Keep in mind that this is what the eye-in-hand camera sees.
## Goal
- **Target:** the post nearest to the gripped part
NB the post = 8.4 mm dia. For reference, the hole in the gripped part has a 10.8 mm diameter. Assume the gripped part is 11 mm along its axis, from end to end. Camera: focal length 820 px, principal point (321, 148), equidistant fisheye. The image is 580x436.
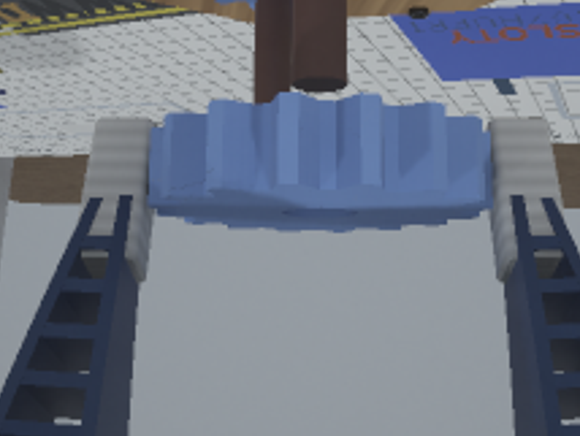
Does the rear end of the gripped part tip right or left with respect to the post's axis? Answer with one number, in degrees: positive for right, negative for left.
0
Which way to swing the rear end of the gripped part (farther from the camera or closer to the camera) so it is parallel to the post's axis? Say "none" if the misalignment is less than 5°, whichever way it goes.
none
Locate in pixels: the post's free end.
(319, 85)
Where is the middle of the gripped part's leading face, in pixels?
(320, 138)
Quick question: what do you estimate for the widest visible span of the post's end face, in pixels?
56 px
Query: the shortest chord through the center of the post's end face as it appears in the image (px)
16 px
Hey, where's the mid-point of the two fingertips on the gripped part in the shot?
(321, 133)
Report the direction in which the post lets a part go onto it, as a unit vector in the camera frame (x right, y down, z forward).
[0.00, -0.98, 0.22]
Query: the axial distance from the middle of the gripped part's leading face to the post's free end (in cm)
0.81 cm
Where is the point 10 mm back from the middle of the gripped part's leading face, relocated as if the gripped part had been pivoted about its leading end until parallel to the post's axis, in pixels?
(320, 205)
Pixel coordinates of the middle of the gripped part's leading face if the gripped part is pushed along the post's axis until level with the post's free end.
(320, 86)
